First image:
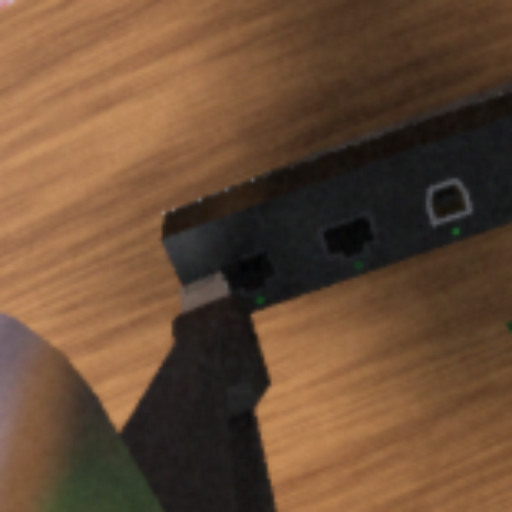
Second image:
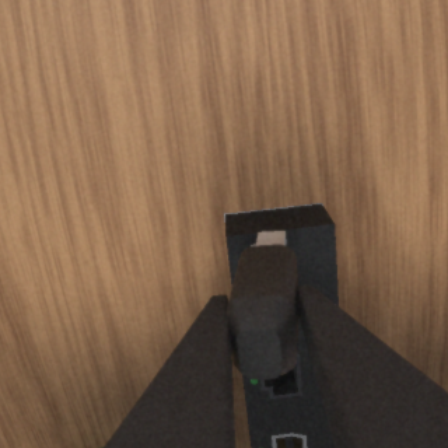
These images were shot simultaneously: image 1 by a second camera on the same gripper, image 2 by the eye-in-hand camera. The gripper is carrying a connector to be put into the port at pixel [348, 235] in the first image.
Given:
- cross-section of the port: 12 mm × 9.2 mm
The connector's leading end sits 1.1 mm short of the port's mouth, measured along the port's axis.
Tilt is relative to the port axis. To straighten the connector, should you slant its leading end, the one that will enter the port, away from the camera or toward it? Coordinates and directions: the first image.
away
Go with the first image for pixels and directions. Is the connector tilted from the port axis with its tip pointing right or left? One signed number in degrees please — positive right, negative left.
-5
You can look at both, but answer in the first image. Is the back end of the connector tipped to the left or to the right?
right
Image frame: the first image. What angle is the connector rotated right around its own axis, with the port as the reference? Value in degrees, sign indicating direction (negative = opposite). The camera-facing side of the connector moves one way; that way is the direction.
0
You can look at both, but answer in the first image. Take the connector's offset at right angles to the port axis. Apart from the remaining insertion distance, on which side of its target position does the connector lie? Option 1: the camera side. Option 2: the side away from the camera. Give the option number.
2
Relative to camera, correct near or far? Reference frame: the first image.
Near
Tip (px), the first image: [204, 289]
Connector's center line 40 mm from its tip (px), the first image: [227, 390]
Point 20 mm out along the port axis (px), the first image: [363, 268]
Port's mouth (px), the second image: [284, 377]
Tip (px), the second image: [273, 252]
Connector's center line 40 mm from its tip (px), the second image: [261, 343]
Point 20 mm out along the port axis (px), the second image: [292, 420]
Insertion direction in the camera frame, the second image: [-0.01, -0.23, 0.97]
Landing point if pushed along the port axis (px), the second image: [273, 250]
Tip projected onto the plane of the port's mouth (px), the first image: [204, 287]
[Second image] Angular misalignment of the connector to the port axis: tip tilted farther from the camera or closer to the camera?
Closer
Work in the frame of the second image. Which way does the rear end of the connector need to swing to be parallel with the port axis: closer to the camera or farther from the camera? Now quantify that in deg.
Closer, 3°
